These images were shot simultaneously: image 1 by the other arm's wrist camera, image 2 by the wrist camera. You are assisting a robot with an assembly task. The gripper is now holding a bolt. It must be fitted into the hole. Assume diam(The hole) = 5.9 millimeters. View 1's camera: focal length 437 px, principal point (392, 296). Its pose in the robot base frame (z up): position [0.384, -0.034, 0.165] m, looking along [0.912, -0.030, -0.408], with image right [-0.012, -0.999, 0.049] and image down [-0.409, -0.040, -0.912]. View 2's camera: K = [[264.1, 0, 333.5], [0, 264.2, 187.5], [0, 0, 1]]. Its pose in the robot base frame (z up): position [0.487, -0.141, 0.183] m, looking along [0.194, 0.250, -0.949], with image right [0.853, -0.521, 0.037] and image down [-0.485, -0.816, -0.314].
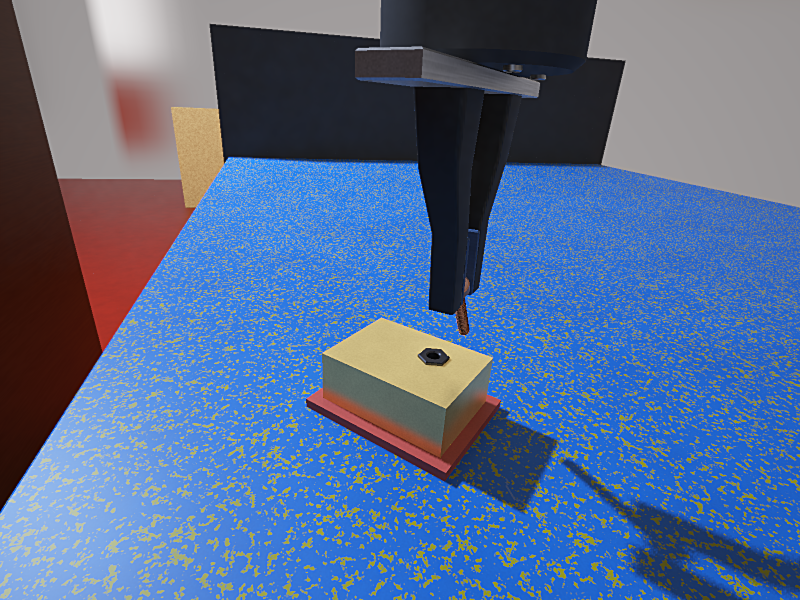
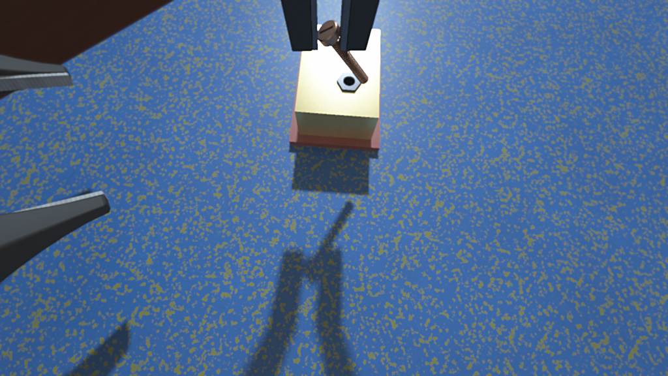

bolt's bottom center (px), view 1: (463, 330)
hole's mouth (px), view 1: (433, 355)
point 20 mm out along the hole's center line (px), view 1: (437, 315)
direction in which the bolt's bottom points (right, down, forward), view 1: [0.21, 0.56, 0.80]
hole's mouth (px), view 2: (349, 81)
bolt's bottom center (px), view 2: (364, 80)
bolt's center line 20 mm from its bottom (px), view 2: (345, 54)
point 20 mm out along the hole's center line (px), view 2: (352, 52)
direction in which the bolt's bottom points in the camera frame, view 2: [0.53, 0.23, 0.82]
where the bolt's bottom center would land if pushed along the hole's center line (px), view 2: (361, 96)
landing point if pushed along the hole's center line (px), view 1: (460, 355)
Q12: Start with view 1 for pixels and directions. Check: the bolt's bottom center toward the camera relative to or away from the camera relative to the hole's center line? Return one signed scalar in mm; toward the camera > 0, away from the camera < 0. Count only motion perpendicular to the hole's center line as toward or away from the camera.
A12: -2
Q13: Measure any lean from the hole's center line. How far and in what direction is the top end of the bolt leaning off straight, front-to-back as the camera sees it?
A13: 33° toward the camera
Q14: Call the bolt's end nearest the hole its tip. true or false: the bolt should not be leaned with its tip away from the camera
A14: true
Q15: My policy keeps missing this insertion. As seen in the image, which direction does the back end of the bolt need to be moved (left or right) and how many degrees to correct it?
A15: Right, 9 degrees
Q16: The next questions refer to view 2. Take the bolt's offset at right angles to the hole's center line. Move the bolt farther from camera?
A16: Yes
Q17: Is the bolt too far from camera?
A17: No
